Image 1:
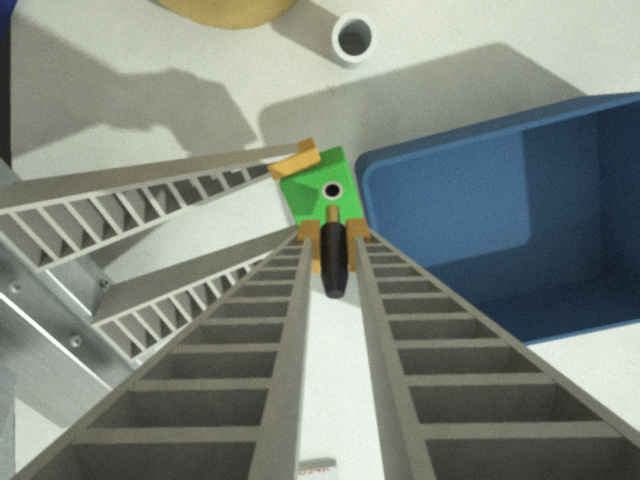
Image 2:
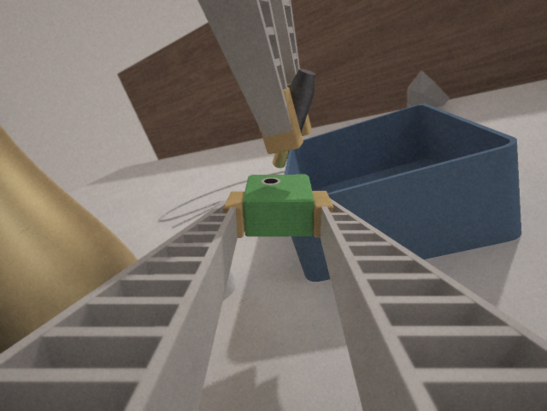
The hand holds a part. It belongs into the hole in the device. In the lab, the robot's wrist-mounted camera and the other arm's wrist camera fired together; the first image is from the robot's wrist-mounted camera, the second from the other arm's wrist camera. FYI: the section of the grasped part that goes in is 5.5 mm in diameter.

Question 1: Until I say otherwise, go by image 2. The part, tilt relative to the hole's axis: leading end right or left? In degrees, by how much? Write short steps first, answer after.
Leading end at (277, 166)
30 mm back along its center line: (300, 95)
If it were straight, that would be at (277, 90)
The difference has a component of 22.4 px right
At about 2.69 px/mm, that's 22.4 / 2.69 = 8.3 mm
Its rear end leans asin(8.3 / 30) = 16° that way, so its leading end points left
Final answer: left, 16°
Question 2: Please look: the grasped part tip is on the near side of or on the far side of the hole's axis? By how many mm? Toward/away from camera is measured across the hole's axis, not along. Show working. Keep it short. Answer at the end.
Image 2: leading end at (277, 166), hole at (270, 181)
Image 1: leading end at (332, 207), hole at (332, 190)
Let g be the gap along the axis, d the offset away from image 2's camera, and s the offset to the right in image 2
s ≈ 3.1 mm
In image 2 it looks 6.2 mm out along the axis: 0.93 g + 0.37 d = 6.2
In image 1 it looks -0.8 mm across the axis (right is positive): 0.98 d + 0.21 s = -0.8
Solving: g = 7.3 mm, d = -1.5 mm
Final answer: near side, 1.5 mm
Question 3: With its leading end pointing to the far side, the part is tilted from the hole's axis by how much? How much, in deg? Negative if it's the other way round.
7
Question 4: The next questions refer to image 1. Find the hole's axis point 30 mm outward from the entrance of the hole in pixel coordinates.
(337, 233)
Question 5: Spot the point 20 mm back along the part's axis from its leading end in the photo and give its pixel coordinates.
(333, 249)
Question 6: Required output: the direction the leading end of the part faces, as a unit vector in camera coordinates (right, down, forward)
[0.00, -0.80, 0.59]
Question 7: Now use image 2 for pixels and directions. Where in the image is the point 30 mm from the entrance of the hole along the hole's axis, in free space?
(269, 109)
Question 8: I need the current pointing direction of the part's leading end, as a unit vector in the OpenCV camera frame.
[-0.26, 0.80, 0.53]
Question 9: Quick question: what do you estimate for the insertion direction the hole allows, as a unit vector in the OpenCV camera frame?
[0.01, 0.90, 0.44]
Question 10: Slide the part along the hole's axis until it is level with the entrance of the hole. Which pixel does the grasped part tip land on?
(278, 182)
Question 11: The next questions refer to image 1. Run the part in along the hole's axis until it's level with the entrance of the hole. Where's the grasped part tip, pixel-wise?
(331, 198)
